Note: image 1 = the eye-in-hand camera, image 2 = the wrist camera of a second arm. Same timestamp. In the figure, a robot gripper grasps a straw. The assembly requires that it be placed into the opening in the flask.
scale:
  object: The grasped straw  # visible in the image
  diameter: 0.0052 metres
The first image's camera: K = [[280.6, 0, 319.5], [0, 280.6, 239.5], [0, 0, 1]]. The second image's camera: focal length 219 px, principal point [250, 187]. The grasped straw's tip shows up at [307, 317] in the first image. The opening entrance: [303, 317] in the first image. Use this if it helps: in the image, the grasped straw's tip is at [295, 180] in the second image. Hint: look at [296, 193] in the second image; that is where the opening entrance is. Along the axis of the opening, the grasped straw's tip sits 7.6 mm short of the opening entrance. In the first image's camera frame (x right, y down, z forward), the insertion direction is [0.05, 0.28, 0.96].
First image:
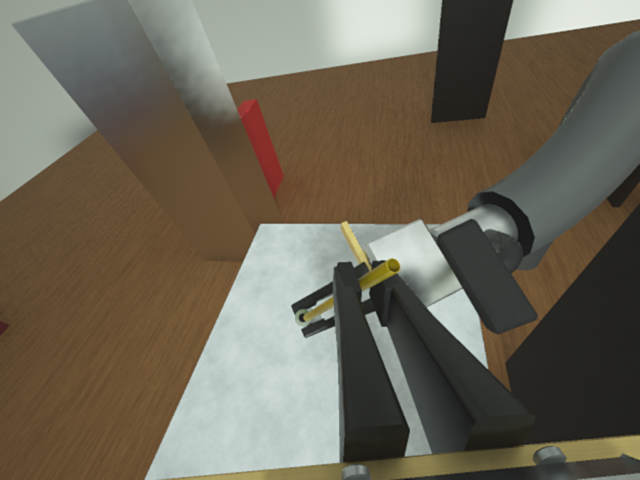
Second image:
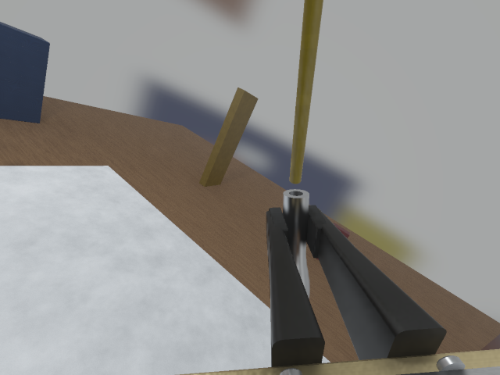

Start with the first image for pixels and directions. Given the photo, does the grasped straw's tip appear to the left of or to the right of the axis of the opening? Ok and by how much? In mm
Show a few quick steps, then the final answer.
Tip at [307, 317], opening at [303, 317]
Gap along the axis ≈ 7.6 mm
Pushed straight in, it lands at [308, 317]
Its miss has a component of 5.1 px to the right
Scale that way ≈ 1.34 px/mm
Offset = 5.1 / 1.34 = 3.8 mm
=> 3.8 mm right
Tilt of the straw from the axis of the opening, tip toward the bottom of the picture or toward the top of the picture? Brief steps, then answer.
Tip at [307, 317]
50 mm back along its center line: [327, 305]
If it were straight, that would be at [298, 315]
The difference has a component of 11.0 px toward the top of the picture
At about 1.87 px/mm, that's 11.0 / 1.87 = 5.9 mm
Its rear end leans asin(5.9 / 50) = 7° that way, so its tip points toward the bottom of the picture
=> down
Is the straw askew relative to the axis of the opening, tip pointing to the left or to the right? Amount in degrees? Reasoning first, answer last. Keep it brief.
Tip at [307, 317]
50 mm back along its center line: [327, 305]
If it were straight, that would be at [298, 315]
The difference has a component of 28.9 px to the right
At about 1.81 px/mm, that's 28.9 / 1.81 = 16.0 mm
Its rear end leans asin(16.0 / 50) = 19° that way, so its tip points to the left
=> 19 deg left
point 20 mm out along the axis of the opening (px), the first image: [299, 317]
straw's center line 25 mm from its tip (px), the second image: [300, 128]
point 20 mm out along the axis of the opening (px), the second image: [297, 151]
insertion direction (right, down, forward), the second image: [0.03, 0.95, 0.32]
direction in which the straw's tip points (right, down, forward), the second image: [0.04, 0.78, 0.62]
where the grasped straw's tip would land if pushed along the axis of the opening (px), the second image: [294, 196]
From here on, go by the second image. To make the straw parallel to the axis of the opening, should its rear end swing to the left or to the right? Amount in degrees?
3 deg left
